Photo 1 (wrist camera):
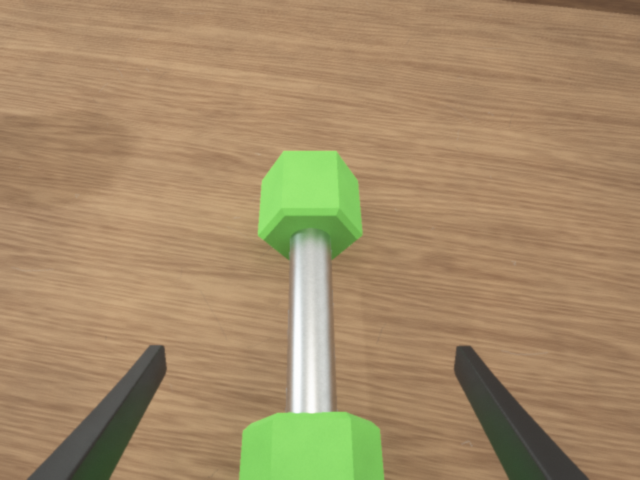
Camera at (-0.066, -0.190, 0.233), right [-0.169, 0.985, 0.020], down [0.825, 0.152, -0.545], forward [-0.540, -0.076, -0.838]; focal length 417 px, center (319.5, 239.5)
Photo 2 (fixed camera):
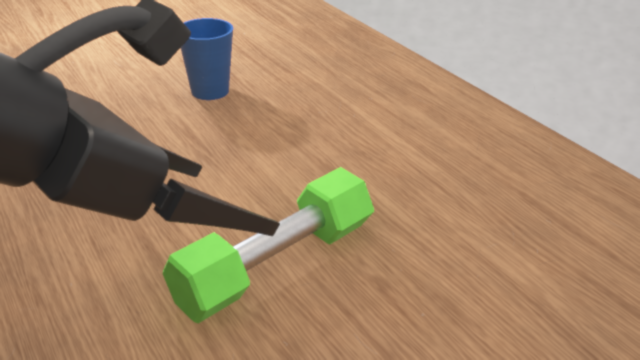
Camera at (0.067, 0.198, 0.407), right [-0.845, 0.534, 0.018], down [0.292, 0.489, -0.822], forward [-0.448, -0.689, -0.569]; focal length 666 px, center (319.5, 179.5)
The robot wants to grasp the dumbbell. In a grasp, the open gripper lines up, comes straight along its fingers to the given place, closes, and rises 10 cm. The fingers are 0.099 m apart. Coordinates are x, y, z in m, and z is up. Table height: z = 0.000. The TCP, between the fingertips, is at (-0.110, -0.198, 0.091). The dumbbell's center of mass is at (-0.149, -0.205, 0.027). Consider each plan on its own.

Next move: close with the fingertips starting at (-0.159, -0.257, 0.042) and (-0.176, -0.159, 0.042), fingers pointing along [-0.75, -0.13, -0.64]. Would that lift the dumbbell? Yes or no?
No

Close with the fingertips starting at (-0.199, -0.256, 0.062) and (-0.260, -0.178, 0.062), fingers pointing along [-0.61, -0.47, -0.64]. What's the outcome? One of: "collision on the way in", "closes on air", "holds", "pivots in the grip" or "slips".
closes on air

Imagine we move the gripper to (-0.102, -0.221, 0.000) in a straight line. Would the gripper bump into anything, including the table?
Yes.

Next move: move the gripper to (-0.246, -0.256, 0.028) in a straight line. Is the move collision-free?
No.
